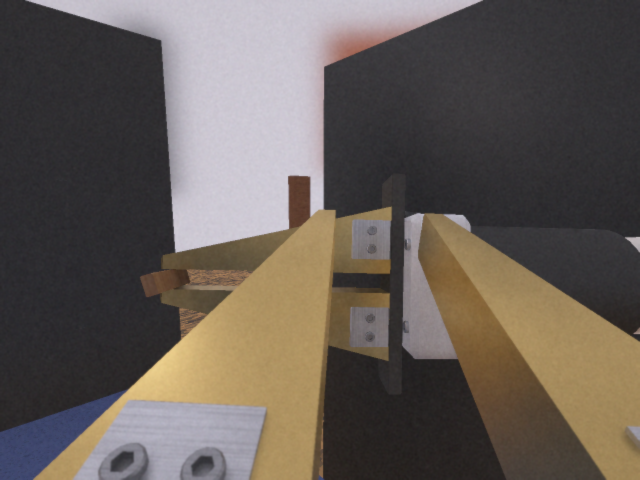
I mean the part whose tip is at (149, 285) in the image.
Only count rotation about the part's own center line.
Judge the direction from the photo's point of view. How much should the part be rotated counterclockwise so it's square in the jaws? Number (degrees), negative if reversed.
-18

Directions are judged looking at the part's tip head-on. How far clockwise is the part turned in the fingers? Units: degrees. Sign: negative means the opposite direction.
-18

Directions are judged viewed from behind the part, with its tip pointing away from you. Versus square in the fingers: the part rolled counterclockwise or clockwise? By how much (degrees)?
clockwise, 18 degrees

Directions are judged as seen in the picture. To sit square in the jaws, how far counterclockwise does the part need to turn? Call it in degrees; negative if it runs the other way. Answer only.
-18
